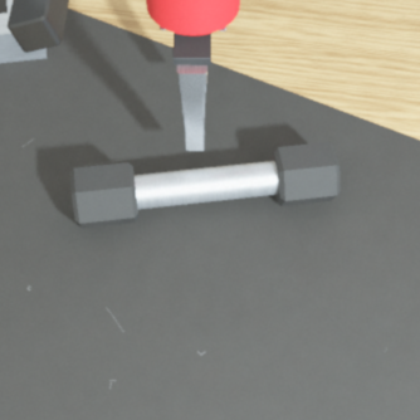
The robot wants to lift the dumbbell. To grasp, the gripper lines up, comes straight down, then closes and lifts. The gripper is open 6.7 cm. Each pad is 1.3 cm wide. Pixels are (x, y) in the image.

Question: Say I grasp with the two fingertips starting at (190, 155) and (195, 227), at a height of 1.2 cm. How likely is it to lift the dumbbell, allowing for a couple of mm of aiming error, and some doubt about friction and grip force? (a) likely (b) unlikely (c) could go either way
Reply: a
